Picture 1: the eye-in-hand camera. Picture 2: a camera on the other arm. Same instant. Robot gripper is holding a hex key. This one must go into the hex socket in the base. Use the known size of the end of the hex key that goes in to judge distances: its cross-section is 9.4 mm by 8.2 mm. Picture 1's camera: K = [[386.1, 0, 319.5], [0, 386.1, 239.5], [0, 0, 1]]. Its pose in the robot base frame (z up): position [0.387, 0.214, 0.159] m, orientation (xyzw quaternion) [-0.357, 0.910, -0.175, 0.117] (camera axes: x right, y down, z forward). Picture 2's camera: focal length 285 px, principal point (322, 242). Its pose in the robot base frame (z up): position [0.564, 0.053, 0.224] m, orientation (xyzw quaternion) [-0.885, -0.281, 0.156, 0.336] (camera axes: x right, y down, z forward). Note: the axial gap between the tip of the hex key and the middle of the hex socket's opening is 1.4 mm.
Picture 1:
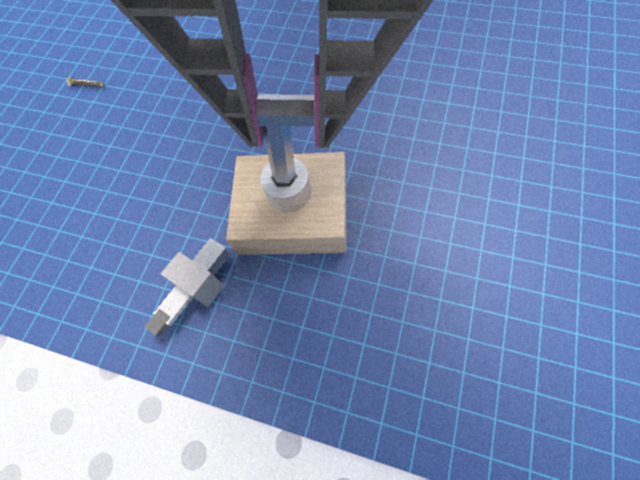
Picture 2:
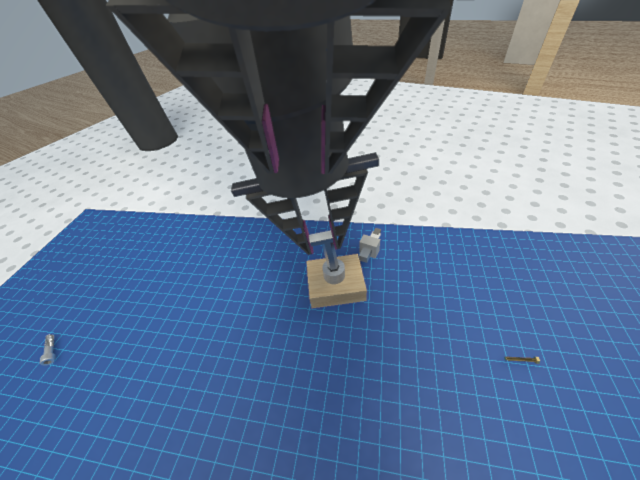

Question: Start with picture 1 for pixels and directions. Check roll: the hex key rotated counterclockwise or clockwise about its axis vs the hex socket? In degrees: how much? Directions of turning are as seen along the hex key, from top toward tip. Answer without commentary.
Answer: 0 degrees
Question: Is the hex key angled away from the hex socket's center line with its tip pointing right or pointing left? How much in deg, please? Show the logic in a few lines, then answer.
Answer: Tip at (283, 174)
30 mm back along its center line: (276, 123)
If it were straight, that would be at (267, 123)
The difference has a component of 7.8 px right
At about 3.07 px/mm, that's 7.8 / 3.07 = 2.5 mm
Its top leans asin(2.5 / 30) = 5° that way, so its tip points left
Answer: 5 degrees left
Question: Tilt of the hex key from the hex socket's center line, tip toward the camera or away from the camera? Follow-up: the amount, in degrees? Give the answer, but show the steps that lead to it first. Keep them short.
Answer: If it were straight, the hex key would be seen about 35° from end-on
It's seen about 33° from end-on
Its top leans 35 - 33 = 2° toward the camera, so its tip points away from the camera
Answer: 2 degrees away
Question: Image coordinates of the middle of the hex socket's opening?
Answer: (284, 176)
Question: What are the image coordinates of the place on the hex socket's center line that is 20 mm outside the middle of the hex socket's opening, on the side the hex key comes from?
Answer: (274, 145)
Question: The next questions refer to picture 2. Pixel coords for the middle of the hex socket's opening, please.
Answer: (333, 267)
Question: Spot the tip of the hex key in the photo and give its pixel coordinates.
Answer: (333, 266)
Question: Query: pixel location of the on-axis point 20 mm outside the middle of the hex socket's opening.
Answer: (332, 251)
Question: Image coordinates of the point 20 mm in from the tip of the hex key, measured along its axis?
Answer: (329, 251)
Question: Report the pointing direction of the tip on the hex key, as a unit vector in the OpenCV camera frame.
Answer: [0.18, 0.67, 0.72]
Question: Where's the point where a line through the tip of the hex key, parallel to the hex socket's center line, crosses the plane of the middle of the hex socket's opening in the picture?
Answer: (333, 267)
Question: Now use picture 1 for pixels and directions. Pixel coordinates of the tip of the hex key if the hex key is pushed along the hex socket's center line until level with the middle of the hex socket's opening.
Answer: (284, 176)
